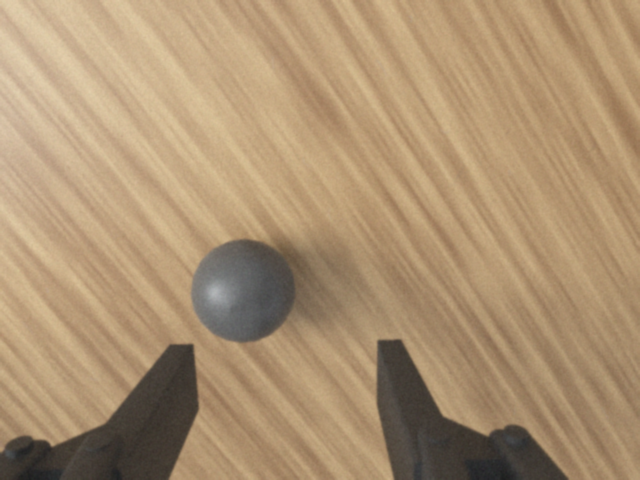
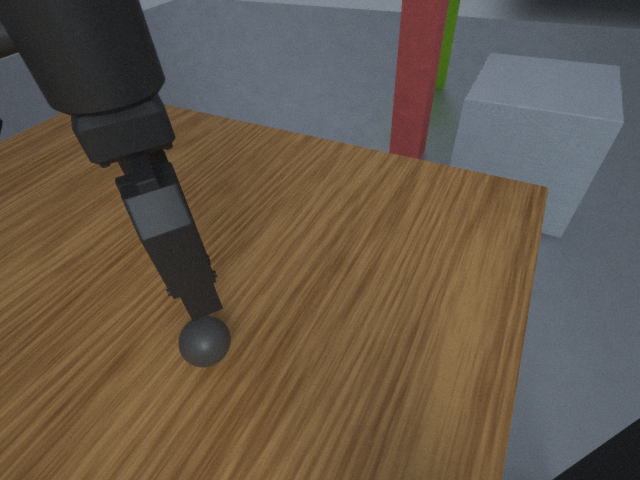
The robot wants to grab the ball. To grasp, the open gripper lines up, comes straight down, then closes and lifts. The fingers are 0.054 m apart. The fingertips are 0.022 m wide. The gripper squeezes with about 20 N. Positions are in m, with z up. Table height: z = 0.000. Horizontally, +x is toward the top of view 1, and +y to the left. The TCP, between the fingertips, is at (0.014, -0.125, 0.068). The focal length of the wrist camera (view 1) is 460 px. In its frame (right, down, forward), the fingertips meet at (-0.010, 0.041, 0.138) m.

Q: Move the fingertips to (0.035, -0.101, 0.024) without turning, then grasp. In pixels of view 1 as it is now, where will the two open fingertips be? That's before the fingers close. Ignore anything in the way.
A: (159, 269) and (301, 266)

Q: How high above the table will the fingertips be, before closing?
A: 0.024 m

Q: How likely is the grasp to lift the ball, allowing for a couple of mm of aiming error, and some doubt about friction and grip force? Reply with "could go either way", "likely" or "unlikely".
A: likely
